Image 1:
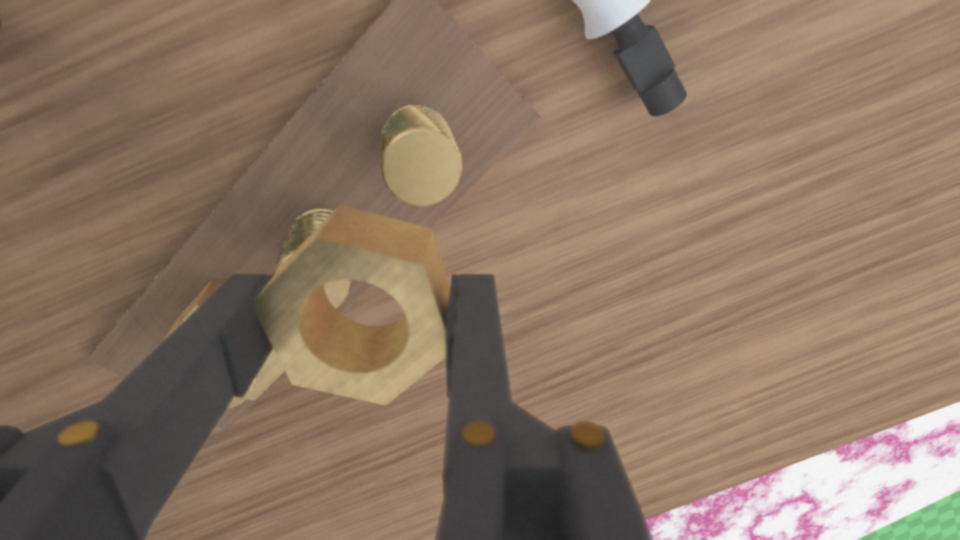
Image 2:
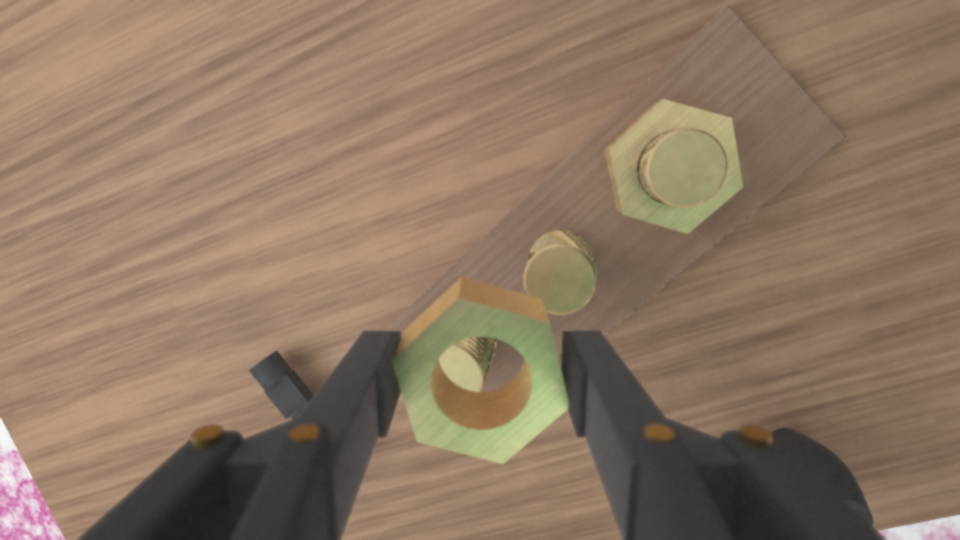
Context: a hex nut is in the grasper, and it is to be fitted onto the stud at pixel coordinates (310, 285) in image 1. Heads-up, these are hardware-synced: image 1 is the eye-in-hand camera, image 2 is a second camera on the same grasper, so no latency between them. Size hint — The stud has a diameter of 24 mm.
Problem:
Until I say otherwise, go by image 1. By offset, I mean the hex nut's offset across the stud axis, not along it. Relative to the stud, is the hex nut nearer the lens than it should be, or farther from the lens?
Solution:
Nearer
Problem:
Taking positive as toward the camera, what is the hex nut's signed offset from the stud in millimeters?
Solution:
+19.6 mm
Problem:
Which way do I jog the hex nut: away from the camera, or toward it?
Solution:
away
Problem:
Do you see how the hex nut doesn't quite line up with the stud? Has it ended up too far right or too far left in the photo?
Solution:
It's ended up too far right.
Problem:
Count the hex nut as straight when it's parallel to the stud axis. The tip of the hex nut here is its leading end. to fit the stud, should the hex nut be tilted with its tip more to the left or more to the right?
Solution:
left
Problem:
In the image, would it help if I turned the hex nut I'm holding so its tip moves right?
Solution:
No
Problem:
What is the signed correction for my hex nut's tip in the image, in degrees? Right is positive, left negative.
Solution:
-9°
